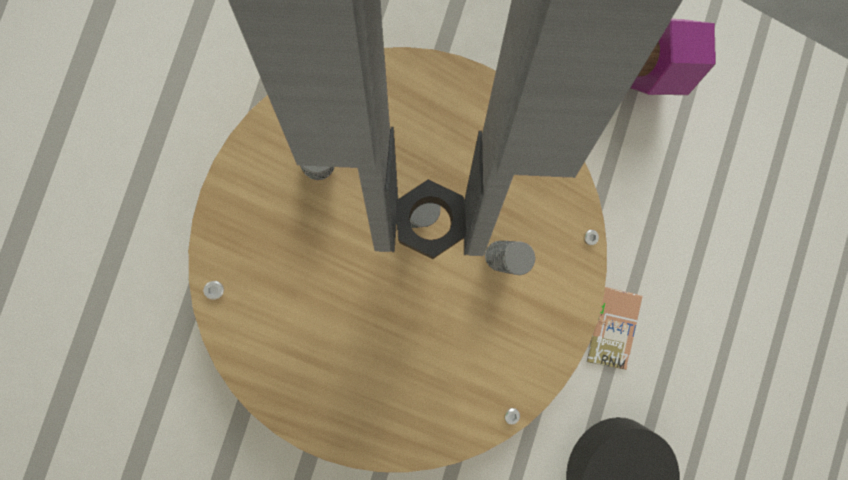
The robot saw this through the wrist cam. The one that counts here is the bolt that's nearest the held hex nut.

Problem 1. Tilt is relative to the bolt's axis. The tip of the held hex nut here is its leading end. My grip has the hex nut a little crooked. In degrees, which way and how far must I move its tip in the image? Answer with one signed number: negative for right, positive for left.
12°

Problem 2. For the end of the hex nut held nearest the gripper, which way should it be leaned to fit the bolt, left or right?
right

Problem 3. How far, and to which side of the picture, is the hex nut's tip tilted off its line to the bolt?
12° to the right

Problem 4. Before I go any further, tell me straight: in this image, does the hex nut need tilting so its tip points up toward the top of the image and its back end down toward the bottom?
Yes

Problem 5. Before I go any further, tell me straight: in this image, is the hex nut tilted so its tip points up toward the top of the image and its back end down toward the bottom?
No

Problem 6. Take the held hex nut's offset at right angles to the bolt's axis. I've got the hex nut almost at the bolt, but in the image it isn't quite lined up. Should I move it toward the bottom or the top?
top
